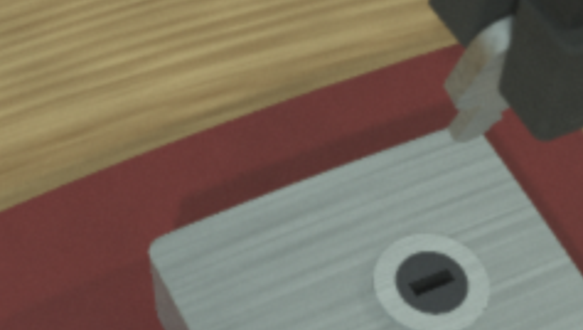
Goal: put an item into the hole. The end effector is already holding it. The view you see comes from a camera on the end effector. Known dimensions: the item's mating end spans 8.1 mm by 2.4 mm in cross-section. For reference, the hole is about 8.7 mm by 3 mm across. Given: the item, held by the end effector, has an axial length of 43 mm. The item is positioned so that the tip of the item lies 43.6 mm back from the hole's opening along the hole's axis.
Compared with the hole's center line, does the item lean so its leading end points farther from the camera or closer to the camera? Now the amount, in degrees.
Farther, 14.1°
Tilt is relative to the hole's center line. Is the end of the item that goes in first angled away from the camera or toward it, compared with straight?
away
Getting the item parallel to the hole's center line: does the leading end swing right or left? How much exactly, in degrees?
Right, 10.5°
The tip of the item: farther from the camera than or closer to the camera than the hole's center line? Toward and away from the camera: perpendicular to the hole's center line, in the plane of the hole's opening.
Farther
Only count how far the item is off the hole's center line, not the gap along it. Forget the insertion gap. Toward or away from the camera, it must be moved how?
Toward the camera
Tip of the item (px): (467, 133)
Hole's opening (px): (432, 282)
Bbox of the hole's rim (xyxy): [408, 268, 455, 296]
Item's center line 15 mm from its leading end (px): (497, 96)
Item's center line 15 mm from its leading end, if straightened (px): (484, 71)
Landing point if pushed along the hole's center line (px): (428, 277)
